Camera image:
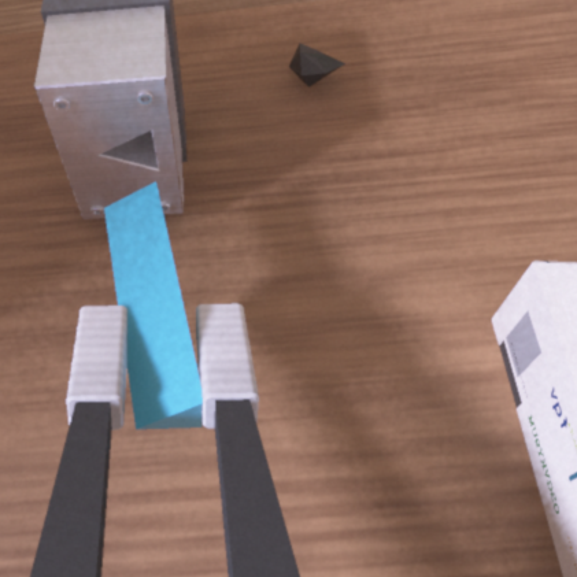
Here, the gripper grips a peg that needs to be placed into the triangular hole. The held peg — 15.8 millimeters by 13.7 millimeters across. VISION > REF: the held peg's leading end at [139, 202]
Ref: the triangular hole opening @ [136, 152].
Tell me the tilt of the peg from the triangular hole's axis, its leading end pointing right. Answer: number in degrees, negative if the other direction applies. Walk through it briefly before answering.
Leading end at [139, 202]
50 mm back along its center line: [178, 407]
If it were straight, that would be at [136, 413]
The difference has a component of 42.0 px right
At about 4.95 px/mm, that's 42.0 / 4.95 = 8.5 mm
Its back end leans asin(8.5 / 50) = 10° that way, so its leading end points left
Answer: -10
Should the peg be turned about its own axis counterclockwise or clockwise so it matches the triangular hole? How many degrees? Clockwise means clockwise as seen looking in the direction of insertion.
Counterclockwise, 5°
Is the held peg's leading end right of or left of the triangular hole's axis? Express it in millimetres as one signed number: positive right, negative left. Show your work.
Leading end at [139, 202], triangular hole at [136, 152]
Gap along the axis ≈ 11.2 mm
Pushed straight in, it lands at [139, 167]
Its miss has a component of 3.5 px right
Scale that way ≈ 3.73 px/mm
Offset = 3.5 / 3.73 = 0.9 mm
Answer: 0.9
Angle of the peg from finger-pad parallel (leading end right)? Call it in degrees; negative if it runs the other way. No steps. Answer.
-10
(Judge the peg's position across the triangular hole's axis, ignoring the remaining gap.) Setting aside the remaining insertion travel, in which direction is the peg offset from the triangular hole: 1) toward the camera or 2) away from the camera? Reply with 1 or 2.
2
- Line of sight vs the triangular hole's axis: 53°
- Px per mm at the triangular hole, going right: 3.8
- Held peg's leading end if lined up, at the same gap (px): [135, 188]
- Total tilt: 10°
